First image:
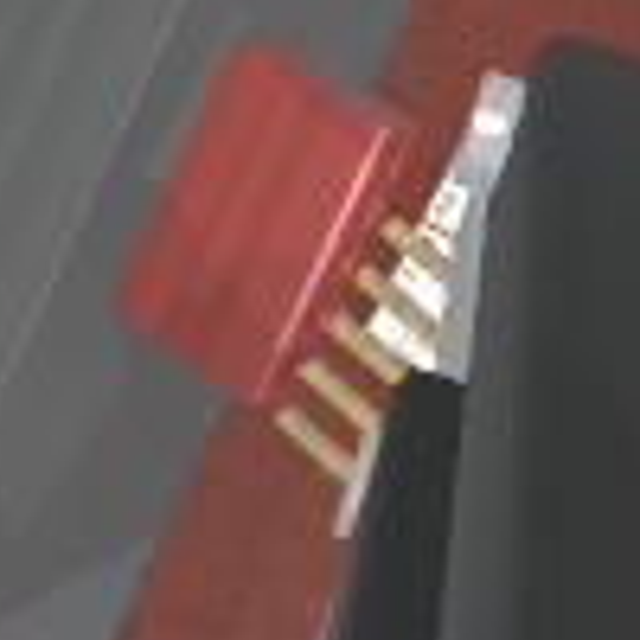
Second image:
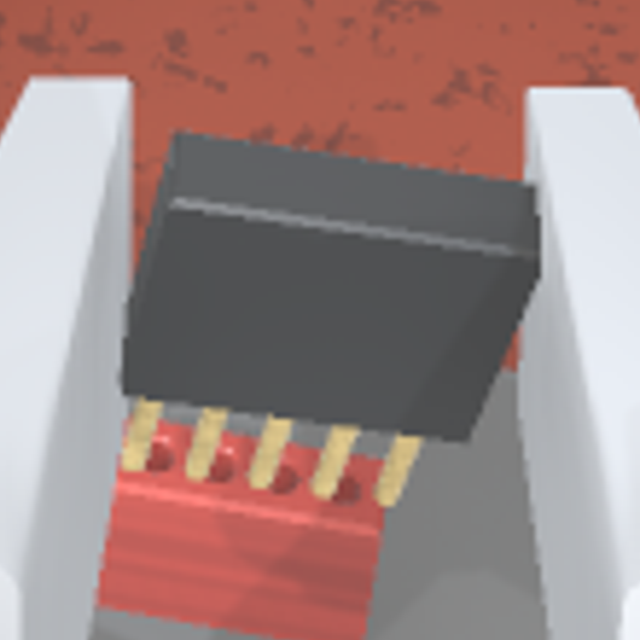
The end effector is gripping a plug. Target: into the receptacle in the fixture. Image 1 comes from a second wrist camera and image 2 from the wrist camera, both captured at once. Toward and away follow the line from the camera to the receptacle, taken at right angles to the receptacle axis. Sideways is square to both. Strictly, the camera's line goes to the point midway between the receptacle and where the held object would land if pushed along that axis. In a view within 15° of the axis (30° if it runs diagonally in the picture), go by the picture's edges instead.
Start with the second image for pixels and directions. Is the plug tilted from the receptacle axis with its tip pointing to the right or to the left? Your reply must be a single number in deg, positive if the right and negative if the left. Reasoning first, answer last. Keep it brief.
Tip at [260, 477]
20 mm back along its center line: [336, 261]
If it were straight, that would be at [286, 247]
The difference has a component of 50.3 px to the right
At about 20.16 px/mm, that's 50.3 / 20.16 = 2.5 mm
Its rear end leans asin(2.5 / 20) = 7° that way, so its tip points to the left
So: -7
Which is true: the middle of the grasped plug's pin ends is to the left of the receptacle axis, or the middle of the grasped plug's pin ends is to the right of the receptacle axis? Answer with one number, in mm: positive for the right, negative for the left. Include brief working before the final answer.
Tip at [260, 477], receptacle at [219, 465]
Gap along the axis ≈ 2.0 mm
Pushed straight in, it lands at [257, 498]
Its miss has a component of 41.9 px to the right
Scale that way ≈ 18.12 px/mm
Offset = 41.9 / 18.12 = 2.3 mm
So: 2.3
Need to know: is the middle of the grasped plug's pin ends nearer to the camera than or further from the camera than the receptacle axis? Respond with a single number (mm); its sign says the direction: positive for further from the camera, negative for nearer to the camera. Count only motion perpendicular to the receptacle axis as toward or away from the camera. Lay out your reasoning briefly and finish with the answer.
The second image: tip at [260, 477], receptacle at [219, 465]
The first image: tip at [336, 320], receptacle at [340, 266]
Let g be the gap along the axis, d the offset away from the second image's camera, and s the offset to the right in the second image
s ≈ 2.3 mm
In the second image it looks -0.4 mm out along the axis: 0.55 g + 0.84 d - 0.01 s = -0.4
In the first image it looks 1.5 mm out along the axis: 0.91 g + 0.38 d + 0.15 s = 1.5
Solving: g = 2.0 mm, d = -1.8 mm
So: -1.8
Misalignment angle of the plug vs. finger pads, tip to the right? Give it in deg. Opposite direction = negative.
-11
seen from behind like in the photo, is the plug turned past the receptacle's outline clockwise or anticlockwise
anticlockwise
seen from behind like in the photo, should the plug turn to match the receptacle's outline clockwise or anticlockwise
clockwise
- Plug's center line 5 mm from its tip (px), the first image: [396, 372]
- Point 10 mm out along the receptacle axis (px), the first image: [471, 350]
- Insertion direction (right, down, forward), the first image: [-0.80, -0.42, 0.43]
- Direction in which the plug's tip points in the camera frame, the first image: [-0.74, -0.53, 0.42]
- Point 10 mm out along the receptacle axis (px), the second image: [229, 356]
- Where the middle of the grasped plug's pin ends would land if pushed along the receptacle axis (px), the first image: [309, 303]
